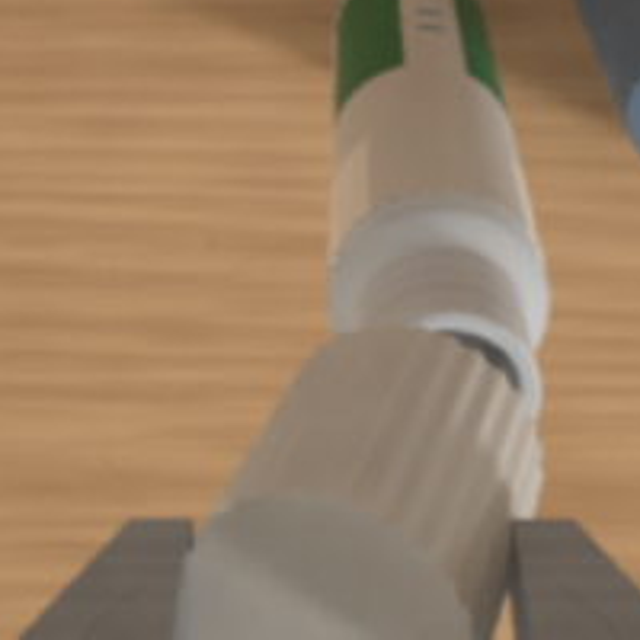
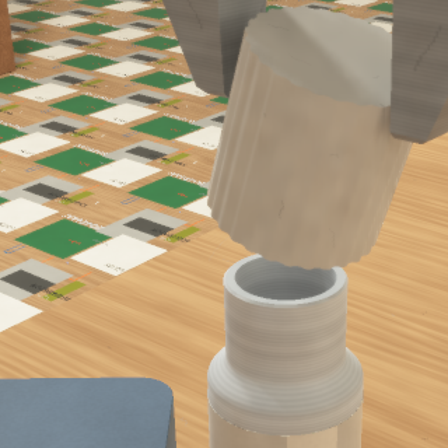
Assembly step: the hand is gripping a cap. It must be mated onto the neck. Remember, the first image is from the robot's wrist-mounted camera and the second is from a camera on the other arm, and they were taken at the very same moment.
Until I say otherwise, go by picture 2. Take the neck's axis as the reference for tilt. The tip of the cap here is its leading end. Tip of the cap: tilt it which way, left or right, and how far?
14° to the right

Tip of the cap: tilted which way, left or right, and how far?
14° to the left

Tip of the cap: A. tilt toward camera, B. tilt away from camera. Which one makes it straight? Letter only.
A

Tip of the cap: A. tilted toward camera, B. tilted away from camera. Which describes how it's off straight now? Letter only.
B

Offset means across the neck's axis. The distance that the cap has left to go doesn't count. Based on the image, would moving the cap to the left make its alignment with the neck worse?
No

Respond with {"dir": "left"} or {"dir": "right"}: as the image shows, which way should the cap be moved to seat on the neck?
{"dir": "left"}

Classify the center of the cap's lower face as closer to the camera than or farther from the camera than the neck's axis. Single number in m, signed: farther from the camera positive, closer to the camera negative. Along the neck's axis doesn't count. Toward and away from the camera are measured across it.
-0.0053

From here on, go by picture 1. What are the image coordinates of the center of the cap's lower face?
[411, 443]

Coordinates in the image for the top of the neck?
[448, 397]

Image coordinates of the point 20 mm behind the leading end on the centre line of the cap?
[339, 599]

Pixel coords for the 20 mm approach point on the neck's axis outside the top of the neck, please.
[463, 542]

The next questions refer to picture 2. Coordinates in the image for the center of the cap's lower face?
[293, 213]

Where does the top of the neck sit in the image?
[285, 276]

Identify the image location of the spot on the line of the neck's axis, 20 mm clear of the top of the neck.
[286, 142]

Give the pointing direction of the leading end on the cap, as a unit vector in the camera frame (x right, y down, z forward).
[-0.24, 0.73, 0.64]

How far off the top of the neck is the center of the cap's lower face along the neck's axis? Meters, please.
0.0120 m

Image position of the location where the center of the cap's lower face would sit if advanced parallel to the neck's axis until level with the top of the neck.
[292, 293]

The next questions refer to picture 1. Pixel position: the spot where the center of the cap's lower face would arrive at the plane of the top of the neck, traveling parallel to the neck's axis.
[406, 363]

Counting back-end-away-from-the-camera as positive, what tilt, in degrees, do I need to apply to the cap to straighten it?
3 degrees
